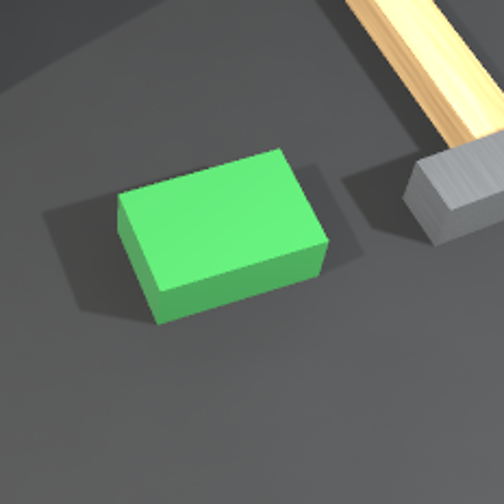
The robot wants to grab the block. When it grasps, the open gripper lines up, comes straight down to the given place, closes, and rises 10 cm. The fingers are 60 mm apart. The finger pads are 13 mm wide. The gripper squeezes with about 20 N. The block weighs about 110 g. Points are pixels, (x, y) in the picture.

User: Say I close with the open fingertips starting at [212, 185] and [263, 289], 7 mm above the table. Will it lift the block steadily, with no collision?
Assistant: Yes.
